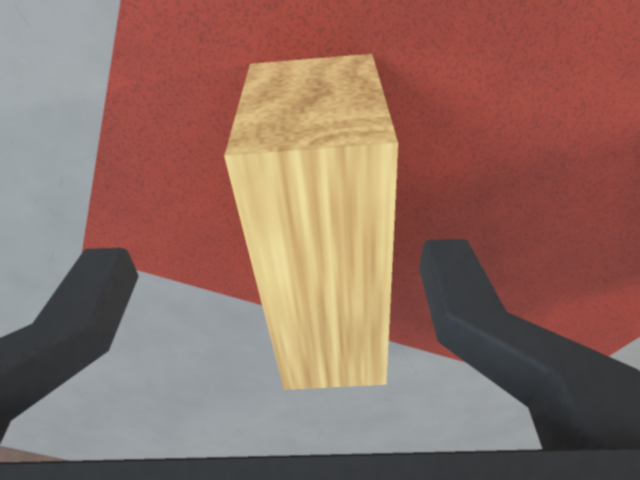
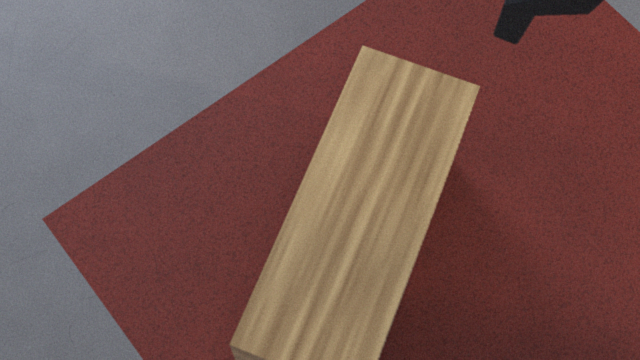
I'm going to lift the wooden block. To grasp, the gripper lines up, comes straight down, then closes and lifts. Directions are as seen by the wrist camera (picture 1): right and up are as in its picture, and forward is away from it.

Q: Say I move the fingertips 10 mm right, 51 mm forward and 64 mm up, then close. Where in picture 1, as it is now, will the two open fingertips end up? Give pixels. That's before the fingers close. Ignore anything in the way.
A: (227, 67) and (416, 62)

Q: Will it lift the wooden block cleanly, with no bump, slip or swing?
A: No

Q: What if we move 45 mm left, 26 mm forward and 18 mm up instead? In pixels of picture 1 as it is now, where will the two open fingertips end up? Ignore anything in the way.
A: (14, 196) and (240, 190)

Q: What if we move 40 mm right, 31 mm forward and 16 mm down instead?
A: (313, 311) and (531, 306)

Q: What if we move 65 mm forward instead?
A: (208, 254) and (380, 249)

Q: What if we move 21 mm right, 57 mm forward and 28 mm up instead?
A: (260, 174) and (442, 169)

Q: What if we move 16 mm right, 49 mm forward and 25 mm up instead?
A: (245, 181) and (436, 176)

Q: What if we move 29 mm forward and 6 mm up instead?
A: (176, 237) and (397, 231)

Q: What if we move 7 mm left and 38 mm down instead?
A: (100, 432) and (387, 425)
